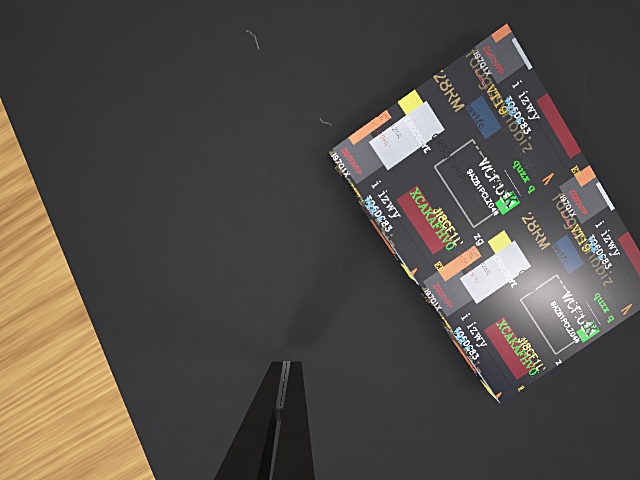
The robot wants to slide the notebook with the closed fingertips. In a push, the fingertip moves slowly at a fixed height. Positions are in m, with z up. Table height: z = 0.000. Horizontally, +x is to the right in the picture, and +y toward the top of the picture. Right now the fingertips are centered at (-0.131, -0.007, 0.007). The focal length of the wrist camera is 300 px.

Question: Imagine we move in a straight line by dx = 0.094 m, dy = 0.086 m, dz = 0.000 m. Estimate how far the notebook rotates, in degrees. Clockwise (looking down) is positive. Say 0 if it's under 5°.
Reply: 30

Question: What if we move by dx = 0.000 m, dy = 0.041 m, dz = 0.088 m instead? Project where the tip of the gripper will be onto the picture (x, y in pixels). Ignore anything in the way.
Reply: (238, 411)

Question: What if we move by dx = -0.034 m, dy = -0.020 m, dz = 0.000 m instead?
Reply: (212, 410)
